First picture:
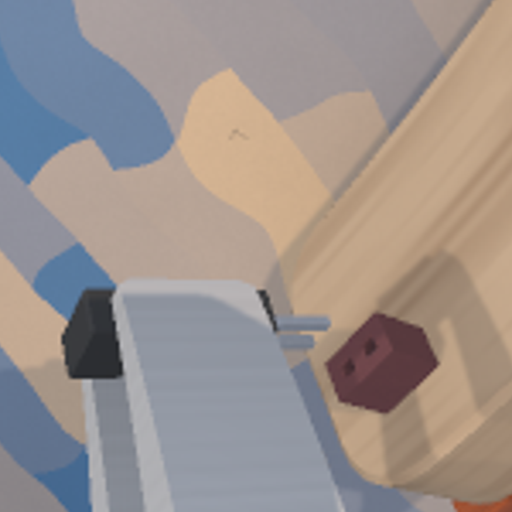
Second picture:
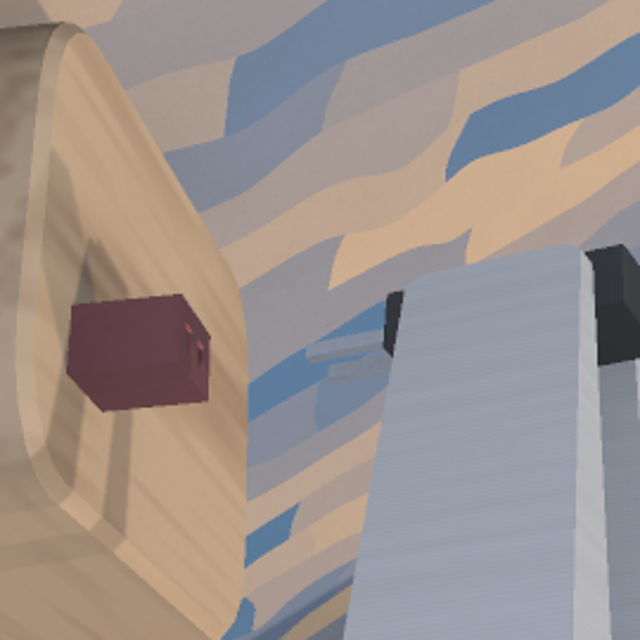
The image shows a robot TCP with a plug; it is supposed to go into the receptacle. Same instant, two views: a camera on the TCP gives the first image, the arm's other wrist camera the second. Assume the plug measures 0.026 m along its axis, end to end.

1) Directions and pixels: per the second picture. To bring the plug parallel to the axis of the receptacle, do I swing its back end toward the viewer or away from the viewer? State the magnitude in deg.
away, 17°
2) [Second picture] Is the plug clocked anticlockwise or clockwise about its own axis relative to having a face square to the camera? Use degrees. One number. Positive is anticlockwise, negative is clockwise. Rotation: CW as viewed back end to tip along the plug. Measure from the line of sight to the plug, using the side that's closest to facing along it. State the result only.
-31
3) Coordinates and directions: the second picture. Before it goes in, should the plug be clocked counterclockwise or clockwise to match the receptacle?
counterclockwise
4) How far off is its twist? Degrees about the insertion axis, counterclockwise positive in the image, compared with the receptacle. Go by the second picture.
-9
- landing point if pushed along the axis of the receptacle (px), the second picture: (203,375)
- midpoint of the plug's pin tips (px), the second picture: (320,364)
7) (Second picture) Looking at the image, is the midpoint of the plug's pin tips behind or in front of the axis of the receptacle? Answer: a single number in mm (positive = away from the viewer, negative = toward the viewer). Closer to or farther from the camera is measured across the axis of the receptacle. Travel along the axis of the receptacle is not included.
2
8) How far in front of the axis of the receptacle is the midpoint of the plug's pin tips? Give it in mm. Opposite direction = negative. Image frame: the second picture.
-2
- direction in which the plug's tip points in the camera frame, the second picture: [-0.92, 0.25, 0.30]
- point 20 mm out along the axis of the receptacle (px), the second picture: (463,322)
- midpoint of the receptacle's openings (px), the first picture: (357,357)
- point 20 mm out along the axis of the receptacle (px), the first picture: (218,315)
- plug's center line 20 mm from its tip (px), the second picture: (569,314)
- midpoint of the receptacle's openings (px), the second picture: (195,348)
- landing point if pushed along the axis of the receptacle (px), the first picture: (377,350)
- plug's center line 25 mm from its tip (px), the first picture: (83,334)
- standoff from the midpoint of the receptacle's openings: 9 mm
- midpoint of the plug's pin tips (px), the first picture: (319,332)
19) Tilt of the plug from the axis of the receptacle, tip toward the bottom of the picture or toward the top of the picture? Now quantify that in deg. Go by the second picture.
down, 5°
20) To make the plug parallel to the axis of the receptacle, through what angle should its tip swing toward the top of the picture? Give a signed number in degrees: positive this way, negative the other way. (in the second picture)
5
